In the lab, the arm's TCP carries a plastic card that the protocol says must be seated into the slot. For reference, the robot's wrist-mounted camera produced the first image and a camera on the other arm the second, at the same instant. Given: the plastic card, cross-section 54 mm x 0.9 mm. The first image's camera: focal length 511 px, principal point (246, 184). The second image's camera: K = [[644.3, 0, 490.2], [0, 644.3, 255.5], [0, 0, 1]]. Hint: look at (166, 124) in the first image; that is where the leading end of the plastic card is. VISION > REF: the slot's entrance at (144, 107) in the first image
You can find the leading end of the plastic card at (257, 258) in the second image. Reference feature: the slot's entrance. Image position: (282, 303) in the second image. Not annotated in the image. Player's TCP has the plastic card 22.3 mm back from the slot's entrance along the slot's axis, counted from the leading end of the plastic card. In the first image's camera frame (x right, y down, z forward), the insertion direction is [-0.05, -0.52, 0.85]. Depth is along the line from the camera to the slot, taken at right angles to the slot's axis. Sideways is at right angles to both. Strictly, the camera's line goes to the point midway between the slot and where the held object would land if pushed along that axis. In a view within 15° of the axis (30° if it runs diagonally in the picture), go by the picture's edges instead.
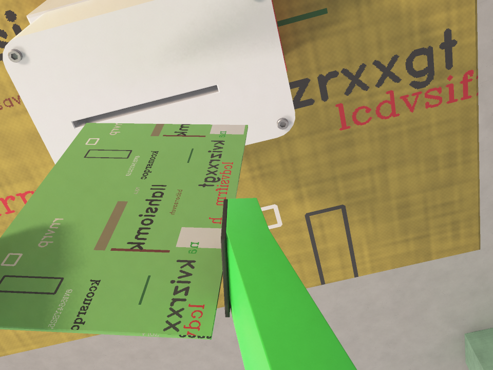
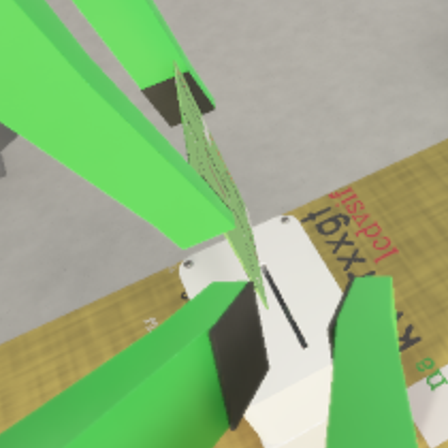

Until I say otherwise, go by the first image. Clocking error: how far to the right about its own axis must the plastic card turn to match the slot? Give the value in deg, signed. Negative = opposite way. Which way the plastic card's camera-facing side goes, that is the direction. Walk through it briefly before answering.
Across its tip, its midline runs from (91, 123) to (243, 125)
Matched to the slot, that would run from (95, 138) to (241, 110)
So it's rolled about 12° to the right
So: -12
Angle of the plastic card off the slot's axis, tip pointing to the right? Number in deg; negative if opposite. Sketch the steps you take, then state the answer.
Tip at (166, 124)
50 mm back along its center line: (123, 217)
If it were straight, that would be at (149, 211)
The difference has a component of 23.4 px to the left
At about 4.12 px/mm, that's 23.4 / 4.12 = 5.7 mm
Its tail end leans asin(5.7 / 50) = 7° that way, so its tip points to the right
So: +7
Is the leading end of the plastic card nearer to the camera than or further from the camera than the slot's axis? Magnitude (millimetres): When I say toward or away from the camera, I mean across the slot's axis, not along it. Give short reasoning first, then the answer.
The first image: tip at (166, 124), slot at (144, 107)
The second image: tip at (257, 258), slot at (282, 303)
Let g be the gap along the axis, d the offset away from the first image's camera, and s the offset to the right in the first image
s ≈ 8.6 mm
In the first image it looks 3.4 mm out along the axis: 0.41 g + 0.91 d - 0.05 s = 3.4
In the second image it looks 22.5 mm out along the axis: 0.65 g - 0.4 d + 0.65 s = 22.5
Solving: g = 22.4 mm, d = -5.9 mm
So: 5.9 mm nearer
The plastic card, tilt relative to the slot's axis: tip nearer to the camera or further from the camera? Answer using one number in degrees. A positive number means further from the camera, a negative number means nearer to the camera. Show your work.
If it were straight, the plastic card would be seen about 26° from end-on
It's seen about 30° from end-on
Its tail end leans 30 - 26 = 4° further from the camera, so its tip points nearer to the camera
So: -4
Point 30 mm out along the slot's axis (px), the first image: (133, 144)
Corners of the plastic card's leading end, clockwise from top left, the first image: (90, 122), (243, 124), (243, 127), (91, 125)
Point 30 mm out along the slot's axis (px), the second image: (260, 261)
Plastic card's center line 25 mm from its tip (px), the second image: (239, 224)
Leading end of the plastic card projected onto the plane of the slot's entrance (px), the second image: (273, 288)
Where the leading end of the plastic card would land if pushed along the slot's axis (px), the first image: (171, 98)
